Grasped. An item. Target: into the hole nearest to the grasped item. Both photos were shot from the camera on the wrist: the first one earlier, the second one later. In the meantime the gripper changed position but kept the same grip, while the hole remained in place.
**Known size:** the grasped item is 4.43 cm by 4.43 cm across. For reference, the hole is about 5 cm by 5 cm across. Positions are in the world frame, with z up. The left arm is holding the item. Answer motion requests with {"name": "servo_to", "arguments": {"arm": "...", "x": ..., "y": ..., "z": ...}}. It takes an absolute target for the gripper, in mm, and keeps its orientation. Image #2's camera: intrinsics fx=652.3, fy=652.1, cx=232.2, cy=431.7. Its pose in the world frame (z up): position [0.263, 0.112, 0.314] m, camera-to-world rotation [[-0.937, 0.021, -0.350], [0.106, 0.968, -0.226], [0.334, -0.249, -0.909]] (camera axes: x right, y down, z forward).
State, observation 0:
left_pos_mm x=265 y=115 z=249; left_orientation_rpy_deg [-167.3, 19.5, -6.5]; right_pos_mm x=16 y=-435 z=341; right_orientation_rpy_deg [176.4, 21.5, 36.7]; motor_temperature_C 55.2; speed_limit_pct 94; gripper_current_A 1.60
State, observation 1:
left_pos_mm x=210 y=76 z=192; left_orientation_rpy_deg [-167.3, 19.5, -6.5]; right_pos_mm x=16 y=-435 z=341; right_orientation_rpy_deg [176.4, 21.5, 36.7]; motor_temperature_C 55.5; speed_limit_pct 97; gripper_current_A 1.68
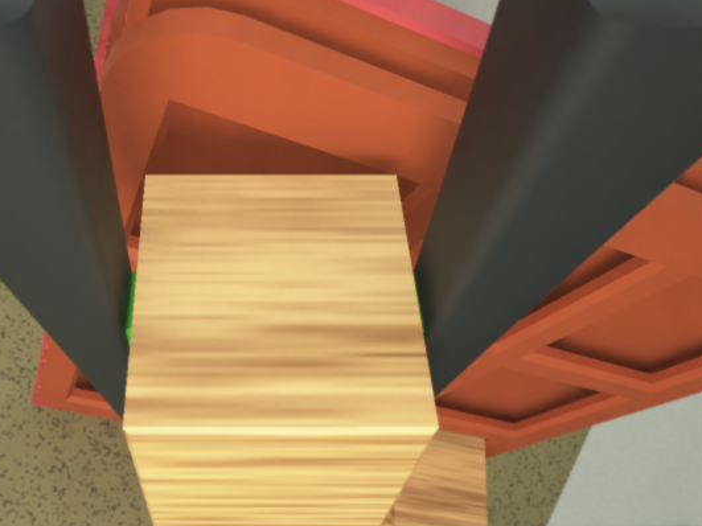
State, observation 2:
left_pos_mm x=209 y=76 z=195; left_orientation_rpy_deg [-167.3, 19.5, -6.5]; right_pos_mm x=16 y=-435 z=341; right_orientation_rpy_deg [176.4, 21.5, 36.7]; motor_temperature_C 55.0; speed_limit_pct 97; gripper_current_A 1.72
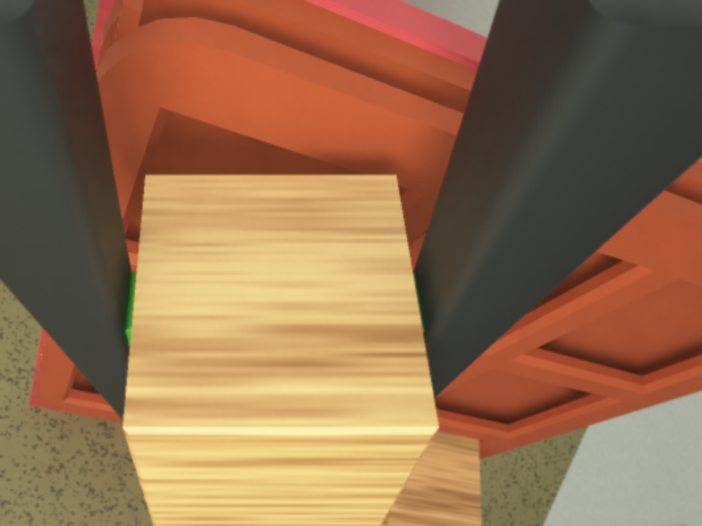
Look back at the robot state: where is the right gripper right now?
x=16 y=-435 z=341
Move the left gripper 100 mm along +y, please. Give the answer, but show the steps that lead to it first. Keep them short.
Now at x=209 y=76 z=195
Move by x=0 y=100 z=0
x: 209 + 0 = 209
y: 76 + 100 = 176
z: 195 + 0 = 195
=> {"name": "servo_to", "arguments": {"arm": "left", "x": 209, "y": 176, "z": 195}}
